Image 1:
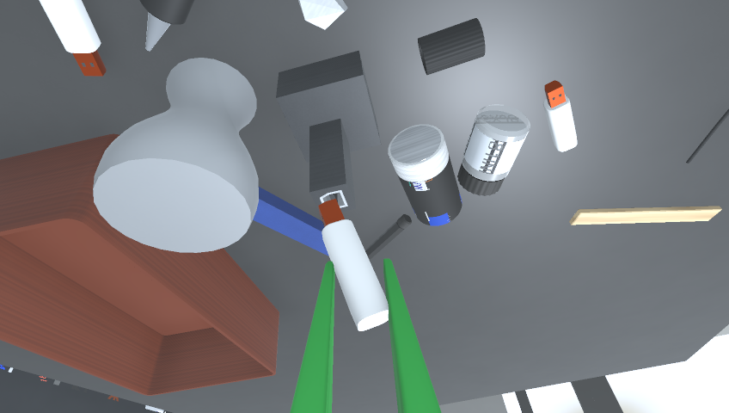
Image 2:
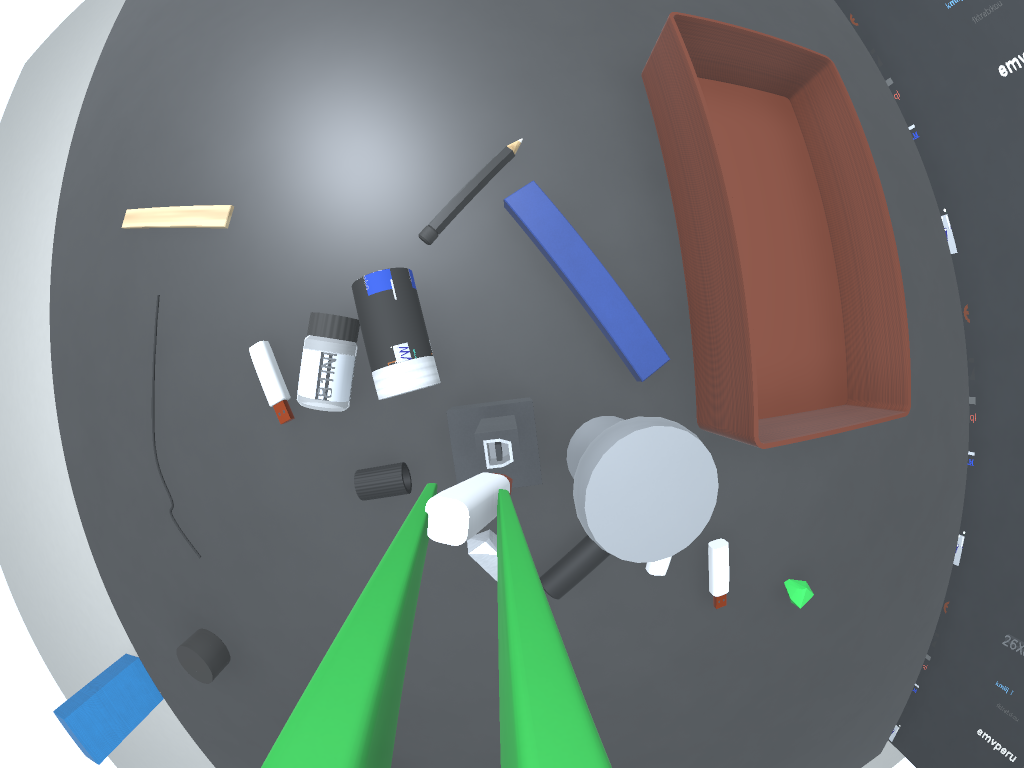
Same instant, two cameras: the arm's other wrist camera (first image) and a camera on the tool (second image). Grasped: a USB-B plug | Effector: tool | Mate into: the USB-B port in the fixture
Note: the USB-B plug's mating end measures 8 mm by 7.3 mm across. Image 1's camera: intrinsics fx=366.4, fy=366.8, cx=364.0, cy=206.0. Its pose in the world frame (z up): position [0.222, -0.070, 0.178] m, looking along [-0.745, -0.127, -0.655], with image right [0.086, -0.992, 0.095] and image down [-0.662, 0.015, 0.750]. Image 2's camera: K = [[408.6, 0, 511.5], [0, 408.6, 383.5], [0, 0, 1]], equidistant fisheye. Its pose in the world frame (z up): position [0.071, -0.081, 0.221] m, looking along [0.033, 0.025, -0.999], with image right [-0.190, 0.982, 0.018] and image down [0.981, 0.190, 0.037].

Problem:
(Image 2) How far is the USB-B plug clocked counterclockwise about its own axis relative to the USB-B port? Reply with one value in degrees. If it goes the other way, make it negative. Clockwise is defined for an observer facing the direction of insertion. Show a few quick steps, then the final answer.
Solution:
Across its tip, its midline runs from (500, 495) to (503, 474)
Matched to the USB-B port, that would run from (503, 496) to (500, 474)
So it's rolled about 13° clockwise
So: -13
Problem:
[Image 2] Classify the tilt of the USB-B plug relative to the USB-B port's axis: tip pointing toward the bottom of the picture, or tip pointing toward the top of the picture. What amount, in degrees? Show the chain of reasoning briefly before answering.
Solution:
Tip at (502, 485)
30 mm back along its center line: (473, 503)
If it were straight, that would be at (501, 514)
The difference has a component of 9.0 px toward the top of the picture
At about 3.28 px/mm, that's 9.0 / 3.28 = 2.7 mm
Its tail end leans asin(2.7 / 30) = 5° that way, so its tip points toward the bottom of the picture
So: Down, 5 degrees
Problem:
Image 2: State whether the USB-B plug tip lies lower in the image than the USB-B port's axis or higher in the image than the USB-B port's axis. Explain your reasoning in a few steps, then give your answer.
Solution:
Tip at (502, 485), USB-B port at (498, 453)
Gap along the axis ≈ 11.3 mm
Pushed straight in, it lands at (502, 476)
Its miss has a component of 23.6 px toward the bottom of the picture
Scale that way ≈ 2.56 px/mm
Offset = 23.6 / 2.56 = 9.2 mm
So: Lower
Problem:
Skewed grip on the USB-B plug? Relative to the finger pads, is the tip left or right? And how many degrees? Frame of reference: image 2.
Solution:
Right, 19 degrees
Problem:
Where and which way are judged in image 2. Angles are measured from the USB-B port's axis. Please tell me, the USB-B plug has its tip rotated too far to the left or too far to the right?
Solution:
Too far to the right.
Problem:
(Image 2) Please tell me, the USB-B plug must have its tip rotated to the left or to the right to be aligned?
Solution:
To the left.
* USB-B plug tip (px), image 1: (327, 206)
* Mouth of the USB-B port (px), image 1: (333, 200)
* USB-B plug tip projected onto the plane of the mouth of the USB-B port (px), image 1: (326, 186)
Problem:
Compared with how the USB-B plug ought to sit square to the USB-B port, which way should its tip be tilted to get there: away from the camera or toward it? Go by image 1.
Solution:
Away from the camera
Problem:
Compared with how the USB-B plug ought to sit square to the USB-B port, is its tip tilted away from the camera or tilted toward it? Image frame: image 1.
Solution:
Toward it
